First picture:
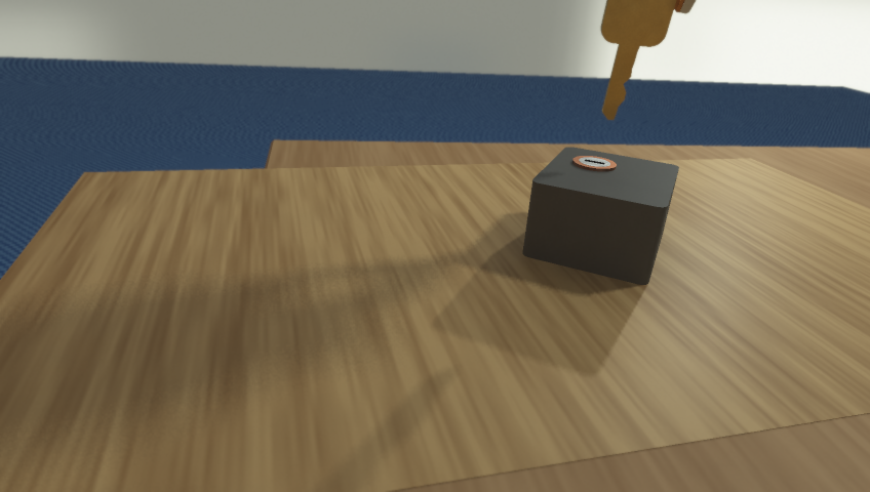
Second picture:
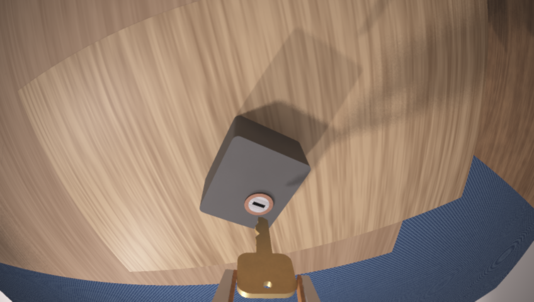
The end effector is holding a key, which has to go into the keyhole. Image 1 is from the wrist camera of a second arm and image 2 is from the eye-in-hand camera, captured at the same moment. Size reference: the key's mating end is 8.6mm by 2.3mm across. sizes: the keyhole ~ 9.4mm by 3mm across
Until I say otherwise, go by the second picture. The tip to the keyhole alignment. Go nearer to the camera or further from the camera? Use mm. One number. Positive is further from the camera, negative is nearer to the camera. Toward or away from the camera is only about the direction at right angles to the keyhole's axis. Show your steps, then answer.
The second picture: tip at (260, 218), keyhole at (258, 204)
The first picture: tip at (610, 118), keyhole at (594, 162)
Let g be the gap along the axis, d the offset away from the second picture's camera, and s the offset to the right in the second picture
s ≈ 0.0 mm
In the second picture it looks 8.4 mm out along the axis: 0.66 g + 0.75 d = 8.4
In the first picture it looks 19.6 mm out along the axis: 0.96 g + 0.25 d - 0.1 s = 19.6
Solving: g = 22.7 mm, d = -8.8 mm
Answer: 8.8
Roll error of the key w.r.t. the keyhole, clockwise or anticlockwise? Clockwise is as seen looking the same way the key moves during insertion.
Anticlockwise
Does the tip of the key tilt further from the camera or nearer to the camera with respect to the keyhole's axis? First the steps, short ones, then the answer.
If it were straight, the key would be seen about 45° from end-on
It's seen about 35° from end-on
Its rear end leans 45 - 35 = 10° nearer to the camera, so its tip points further from the camera
Answer: Further
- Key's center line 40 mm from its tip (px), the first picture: (634, 26)
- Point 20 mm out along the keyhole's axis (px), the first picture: (602, 120)
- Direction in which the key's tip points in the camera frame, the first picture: [-0.08, 0.82, 0.57]
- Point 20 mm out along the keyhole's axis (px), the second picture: (260, 225)
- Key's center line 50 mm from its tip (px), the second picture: (266, 280)
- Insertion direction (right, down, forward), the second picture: [-0.09, -0.48, 0.87]
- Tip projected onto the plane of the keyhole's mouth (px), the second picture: (257, 195)
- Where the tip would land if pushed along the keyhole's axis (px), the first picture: (601, 167)
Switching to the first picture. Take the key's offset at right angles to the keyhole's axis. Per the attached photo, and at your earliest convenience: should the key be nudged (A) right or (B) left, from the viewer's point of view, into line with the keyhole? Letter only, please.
B
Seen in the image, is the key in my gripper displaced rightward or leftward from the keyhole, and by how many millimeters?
Rightward, 3.4 mm
